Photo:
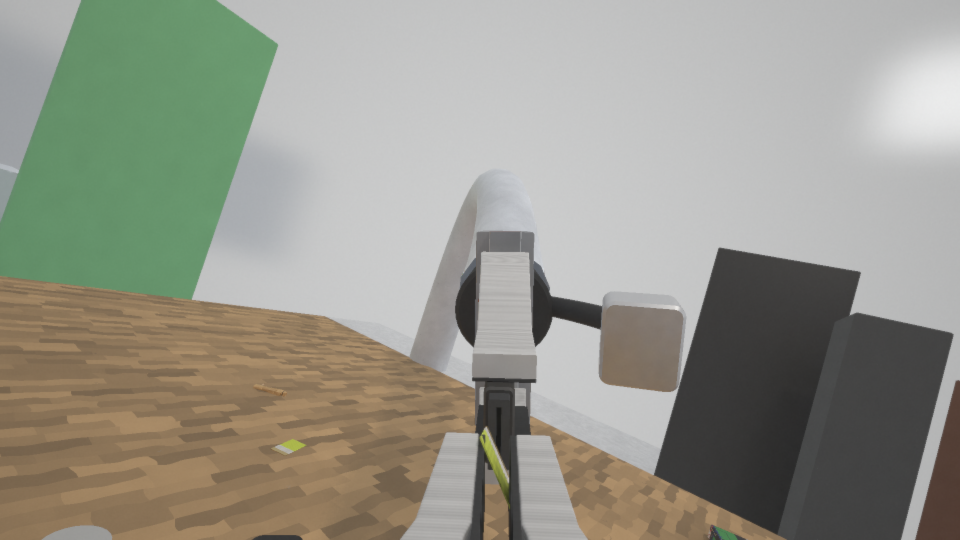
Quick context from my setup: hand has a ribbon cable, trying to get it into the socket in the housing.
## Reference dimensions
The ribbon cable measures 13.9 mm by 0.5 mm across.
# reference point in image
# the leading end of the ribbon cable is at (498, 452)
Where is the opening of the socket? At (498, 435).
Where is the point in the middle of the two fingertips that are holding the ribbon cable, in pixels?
(497, 471)
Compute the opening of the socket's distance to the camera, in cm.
11.7 cm
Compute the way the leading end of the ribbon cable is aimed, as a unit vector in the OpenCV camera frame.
[0.06, 0.28, 0.96]
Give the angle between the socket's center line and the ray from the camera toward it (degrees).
25
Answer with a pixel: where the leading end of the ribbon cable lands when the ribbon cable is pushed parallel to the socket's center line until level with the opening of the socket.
(498, 444)
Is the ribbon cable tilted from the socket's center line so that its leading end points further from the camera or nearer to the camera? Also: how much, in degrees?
19° further
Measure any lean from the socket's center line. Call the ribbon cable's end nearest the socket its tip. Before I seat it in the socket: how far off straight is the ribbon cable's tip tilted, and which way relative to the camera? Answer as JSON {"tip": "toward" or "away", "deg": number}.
{"tip": "away", "deg": 19}
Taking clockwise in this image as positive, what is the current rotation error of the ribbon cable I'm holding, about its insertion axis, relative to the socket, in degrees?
-26°
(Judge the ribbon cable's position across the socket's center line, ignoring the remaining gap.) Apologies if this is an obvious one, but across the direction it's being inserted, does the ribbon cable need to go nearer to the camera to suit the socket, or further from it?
nearer
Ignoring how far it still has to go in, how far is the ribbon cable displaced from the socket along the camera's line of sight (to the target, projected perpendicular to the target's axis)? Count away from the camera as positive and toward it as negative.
+2 mm
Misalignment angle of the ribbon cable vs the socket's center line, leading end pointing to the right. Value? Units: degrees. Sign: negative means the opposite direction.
1
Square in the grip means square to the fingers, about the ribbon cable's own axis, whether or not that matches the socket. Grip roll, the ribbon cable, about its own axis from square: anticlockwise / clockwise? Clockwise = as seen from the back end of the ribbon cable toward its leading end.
anticlockwise
